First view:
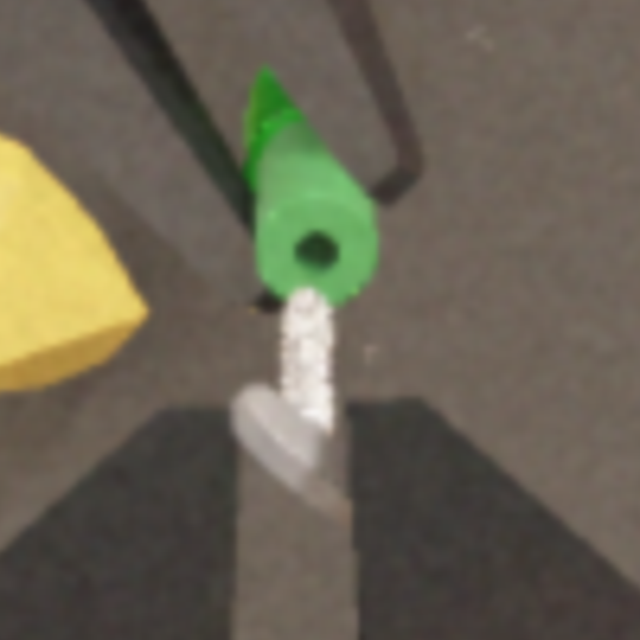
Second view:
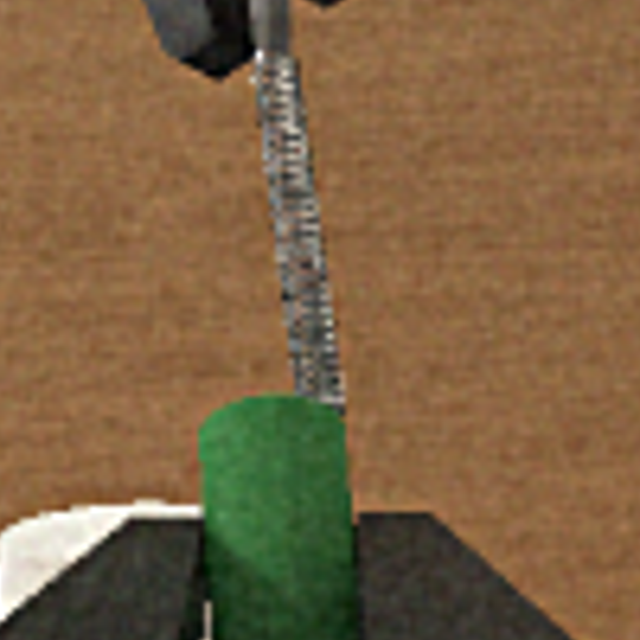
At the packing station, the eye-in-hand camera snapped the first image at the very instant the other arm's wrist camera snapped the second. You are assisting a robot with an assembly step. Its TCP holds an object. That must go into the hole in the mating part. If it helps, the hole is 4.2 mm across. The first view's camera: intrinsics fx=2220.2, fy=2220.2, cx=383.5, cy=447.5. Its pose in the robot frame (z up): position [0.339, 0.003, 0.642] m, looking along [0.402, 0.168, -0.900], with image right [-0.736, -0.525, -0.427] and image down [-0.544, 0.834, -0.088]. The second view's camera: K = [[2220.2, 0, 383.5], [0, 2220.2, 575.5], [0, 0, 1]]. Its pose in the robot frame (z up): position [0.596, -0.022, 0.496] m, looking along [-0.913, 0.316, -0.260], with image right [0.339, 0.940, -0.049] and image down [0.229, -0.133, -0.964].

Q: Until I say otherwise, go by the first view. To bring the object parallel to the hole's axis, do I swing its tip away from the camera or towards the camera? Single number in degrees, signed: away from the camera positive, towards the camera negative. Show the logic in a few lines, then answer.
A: If it were straight, the object would be seen about 21° from end-on
It's seen about 17° from end-on
Its tail end leans 21 - 17 = 4° towards the camera, so its tip points away from the camera
So: -4
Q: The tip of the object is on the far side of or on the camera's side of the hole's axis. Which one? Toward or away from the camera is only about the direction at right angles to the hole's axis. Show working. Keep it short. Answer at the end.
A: The first view: tip at x=306, y=310, hole at x=316, y=252
The second view: tip at x=322, y=415, hole at x=271, y=428
Let g be the gap along the axis, d the offset away from the first view's camera, and s the offset to the right in the first view
s ≈ -1.0 mm
In the first view it looks 5.2 mm out along the axis: 0.34 g + 0.94 d + 0.01 s = 5.2
In the second view it looks 0.7 mm out along the axis: 0.87 g - 0.35 d - 0.34 s = 0.7
Solving: g = 2.3 mm, d = 4.7 mm
So: Far side
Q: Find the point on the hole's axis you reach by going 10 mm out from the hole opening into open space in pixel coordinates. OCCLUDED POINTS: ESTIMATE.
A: x=317, y=291
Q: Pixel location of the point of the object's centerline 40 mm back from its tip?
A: x=308, y=467
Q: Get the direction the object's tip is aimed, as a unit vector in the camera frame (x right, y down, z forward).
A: [-0.04, -0.35, 0.94]
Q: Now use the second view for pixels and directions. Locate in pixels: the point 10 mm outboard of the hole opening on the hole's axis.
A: x=264, y=316
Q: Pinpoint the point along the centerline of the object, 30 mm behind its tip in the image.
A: x=279, y=94
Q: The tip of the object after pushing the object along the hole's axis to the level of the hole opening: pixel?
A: x=324, y=441
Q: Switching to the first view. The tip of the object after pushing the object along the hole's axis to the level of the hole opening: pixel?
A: x=306, y=301
